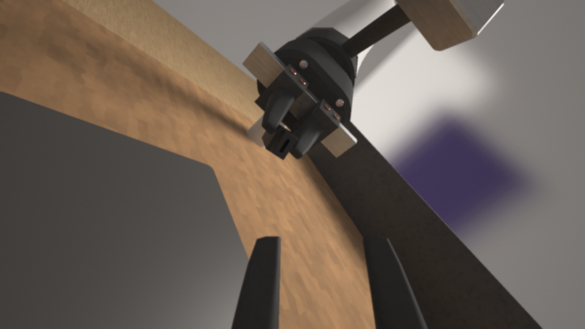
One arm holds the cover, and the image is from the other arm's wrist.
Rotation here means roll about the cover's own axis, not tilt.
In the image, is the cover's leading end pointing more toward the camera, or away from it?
Toward
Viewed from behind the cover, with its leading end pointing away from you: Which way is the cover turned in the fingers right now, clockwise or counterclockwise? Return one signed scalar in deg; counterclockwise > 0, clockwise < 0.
-11
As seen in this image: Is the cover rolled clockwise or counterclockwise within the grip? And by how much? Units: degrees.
Counterclockwise, 11 deg
